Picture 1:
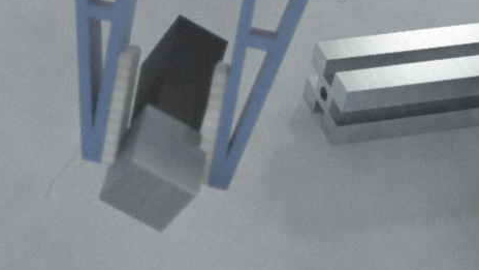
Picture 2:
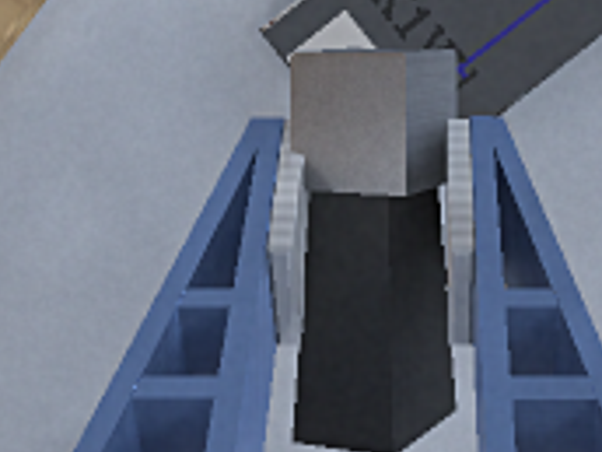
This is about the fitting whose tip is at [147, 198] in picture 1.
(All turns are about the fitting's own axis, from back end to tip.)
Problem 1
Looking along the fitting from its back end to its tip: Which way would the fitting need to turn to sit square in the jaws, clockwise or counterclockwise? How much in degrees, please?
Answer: clockwise, 24 degrees
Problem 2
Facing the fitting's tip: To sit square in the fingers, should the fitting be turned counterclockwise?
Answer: yes
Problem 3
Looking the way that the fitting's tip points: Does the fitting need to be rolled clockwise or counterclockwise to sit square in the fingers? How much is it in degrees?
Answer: clockwise, 24 degrees
